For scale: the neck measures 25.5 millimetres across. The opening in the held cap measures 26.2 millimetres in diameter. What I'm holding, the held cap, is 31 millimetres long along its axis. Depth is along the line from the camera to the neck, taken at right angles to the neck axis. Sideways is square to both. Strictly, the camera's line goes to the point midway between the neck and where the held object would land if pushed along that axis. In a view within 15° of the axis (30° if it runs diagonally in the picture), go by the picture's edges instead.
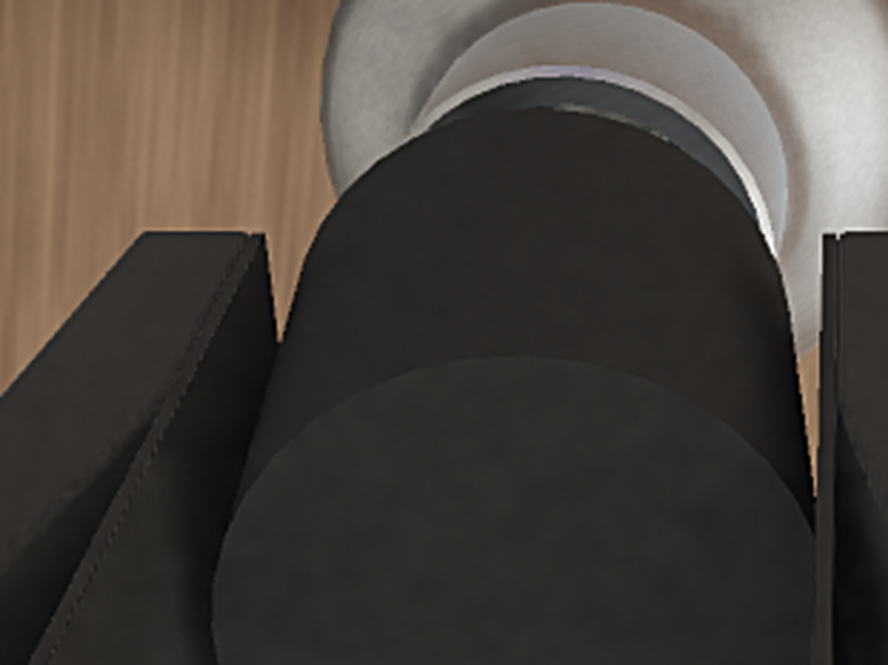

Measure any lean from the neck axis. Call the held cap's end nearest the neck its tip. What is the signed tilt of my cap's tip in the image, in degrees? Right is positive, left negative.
-6.9°
